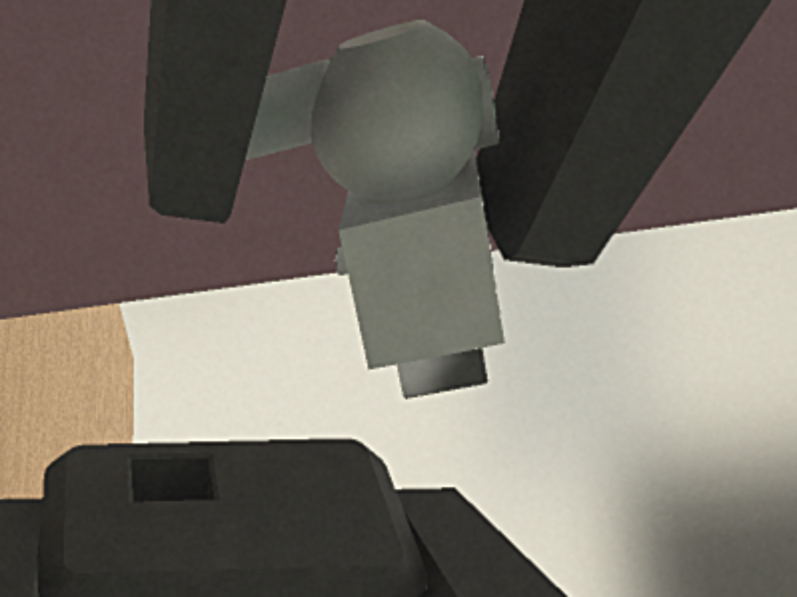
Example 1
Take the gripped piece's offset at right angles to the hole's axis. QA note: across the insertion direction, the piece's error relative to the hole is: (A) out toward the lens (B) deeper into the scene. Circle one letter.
B

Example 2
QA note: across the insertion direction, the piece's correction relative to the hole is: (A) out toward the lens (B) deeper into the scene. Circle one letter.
A

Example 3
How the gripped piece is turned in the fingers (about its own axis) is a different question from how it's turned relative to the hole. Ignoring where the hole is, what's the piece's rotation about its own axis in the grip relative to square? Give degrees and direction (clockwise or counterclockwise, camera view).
17° clockwise

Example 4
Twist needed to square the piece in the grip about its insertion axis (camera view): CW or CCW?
CCW

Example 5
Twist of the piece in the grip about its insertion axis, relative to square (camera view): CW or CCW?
CW

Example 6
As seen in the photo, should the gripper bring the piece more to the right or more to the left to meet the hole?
It should bring it more to the left.

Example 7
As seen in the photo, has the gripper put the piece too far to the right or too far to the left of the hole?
It has put it too far to the right.

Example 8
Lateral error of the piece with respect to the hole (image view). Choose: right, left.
Right

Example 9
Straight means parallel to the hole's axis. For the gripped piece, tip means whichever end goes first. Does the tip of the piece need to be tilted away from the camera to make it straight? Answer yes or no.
yes

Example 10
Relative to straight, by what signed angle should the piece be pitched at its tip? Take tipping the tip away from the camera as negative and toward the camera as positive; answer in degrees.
-7°

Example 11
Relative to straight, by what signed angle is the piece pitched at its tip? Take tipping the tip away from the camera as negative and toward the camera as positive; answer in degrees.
+7°

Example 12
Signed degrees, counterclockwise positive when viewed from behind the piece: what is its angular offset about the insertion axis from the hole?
-13

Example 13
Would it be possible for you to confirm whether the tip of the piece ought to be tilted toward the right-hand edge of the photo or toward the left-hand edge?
It ought to be tilted toward the left-hand edge.
